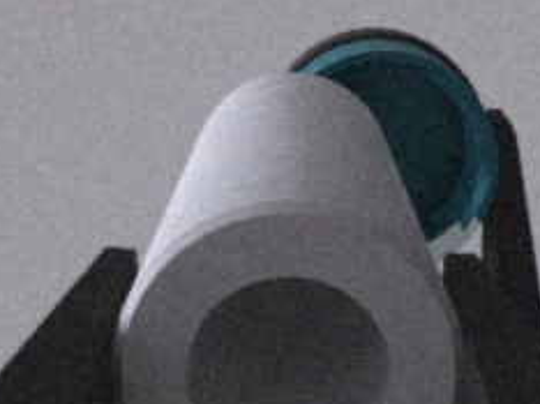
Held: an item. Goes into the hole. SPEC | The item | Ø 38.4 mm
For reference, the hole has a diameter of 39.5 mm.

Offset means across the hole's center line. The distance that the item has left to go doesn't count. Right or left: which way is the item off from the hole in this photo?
It's off to the left.
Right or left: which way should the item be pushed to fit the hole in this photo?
It should be pushed to the right.
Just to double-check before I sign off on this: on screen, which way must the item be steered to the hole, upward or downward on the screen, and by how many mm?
Downward, 1 mm
